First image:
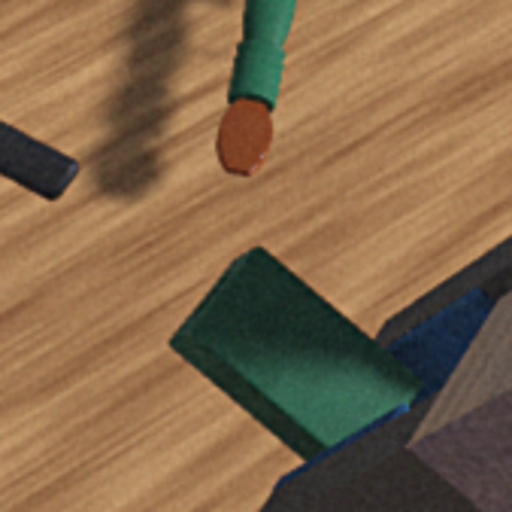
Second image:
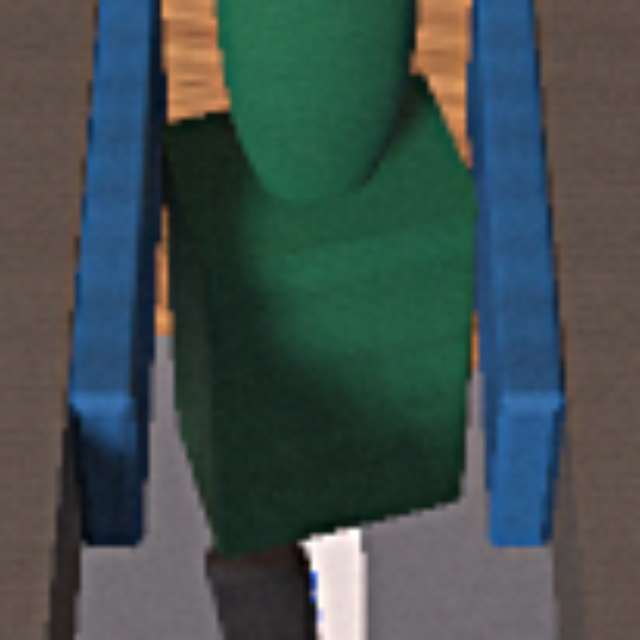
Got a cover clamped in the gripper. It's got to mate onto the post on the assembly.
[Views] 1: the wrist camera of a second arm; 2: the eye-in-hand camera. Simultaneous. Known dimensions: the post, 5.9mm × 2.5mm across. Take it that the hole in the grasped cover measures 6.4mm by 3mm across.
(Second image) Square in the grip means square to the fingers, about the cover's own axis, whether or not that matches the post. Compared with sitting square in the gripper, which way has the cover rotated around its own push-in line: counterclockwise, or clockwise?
It has rotated counterclockwise, by 16 degrees.
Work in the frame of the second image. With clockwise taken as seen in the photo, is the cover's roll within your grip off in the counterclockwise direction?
Yes
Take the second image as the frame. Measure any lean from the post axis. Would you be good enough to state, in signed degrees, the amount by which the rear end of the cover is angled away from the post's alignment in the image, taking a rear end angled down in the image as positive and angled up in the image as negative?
-19°
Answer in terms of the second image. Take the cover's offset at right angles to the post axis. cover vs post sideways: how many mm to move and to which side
4 mm, left
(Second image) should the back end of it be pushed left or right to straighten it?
left
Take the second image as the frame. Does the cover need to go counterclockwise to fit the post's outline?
No
